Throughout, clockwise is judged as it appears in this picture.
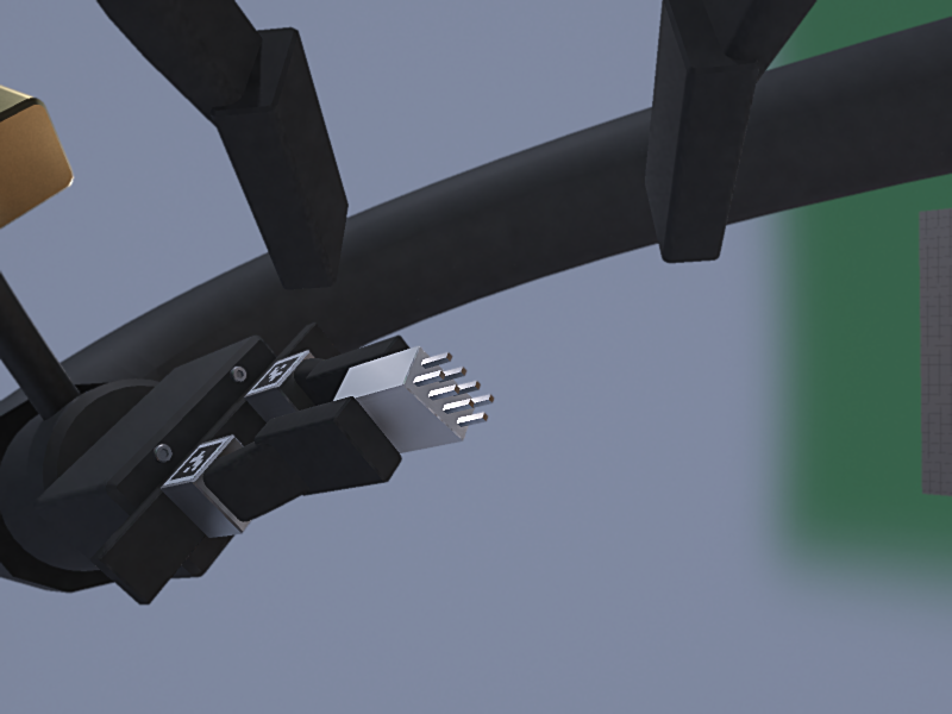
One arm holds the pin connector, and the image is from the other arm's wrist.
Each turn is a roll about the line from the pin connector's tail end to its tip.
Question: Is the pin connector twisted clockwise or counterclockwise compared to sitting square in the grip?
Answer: counterclockwise
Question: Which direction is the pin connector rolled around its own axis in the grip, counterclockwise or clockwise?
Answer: counterclockwise
